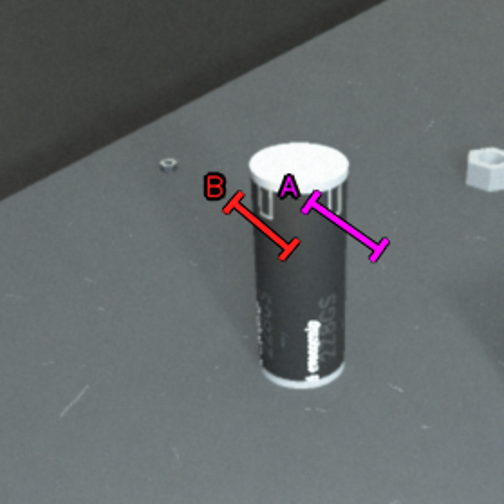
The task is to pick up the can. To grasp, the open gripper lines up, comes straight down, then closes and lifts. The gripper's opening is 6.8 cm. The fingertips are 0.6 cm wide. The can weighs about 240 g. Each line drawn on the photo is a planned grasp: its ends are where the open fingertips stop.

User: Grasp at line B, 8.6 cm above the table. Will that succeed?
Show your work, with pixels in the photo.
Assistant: Open fingertips: [233, 202] and [289, 249]
Way in: a finger hits the can at [283, 171].
Answer: No
